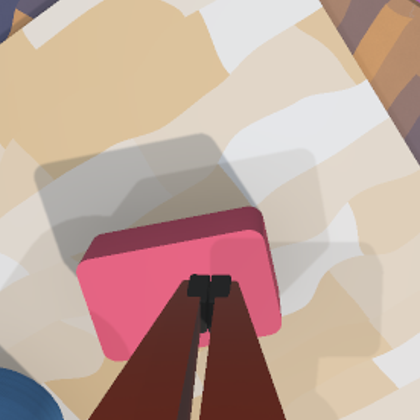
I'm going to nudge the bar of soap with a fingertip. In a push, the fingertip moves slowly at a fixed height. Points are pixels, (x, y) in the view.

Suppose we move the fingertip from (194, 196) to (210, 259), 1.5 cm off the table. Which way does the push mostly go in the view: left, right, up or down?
down

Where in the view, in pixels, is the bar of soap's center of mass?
(184, 283)

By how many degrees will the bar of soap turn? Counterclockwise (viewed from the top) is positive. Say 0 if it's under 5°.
-18
